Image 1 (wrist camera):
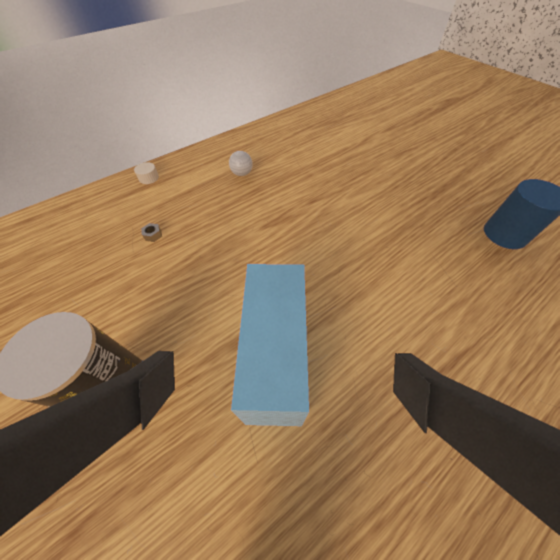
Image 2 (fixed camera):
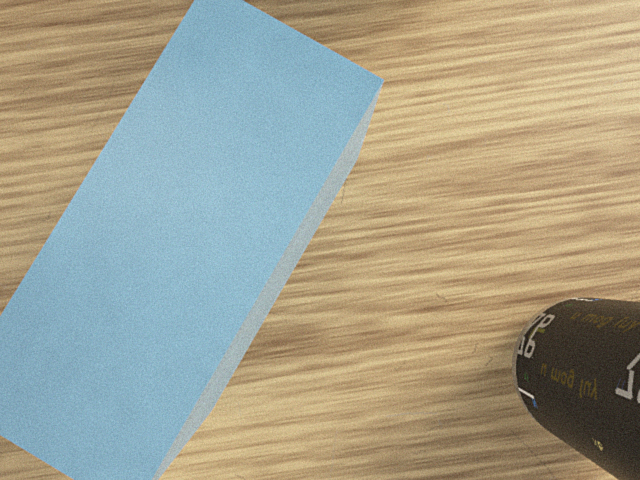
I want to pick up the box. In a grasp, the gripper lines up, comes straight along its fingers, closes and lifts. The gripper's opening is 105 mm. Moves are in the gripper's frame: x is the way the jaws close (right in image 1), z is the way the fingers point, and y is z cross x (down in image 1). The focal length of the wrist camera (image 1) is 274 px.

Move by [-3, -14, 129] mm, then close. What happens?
It's held firmly, and lifts cleanly.

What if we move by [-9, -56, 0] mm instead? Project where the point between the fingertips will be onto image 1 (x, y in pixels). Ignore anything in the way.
[263, 254]

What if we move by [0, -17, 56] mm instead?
[283, 310]

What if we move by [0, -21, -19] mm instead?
[283, 343]

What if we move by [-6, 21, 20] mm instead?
[272, 391]
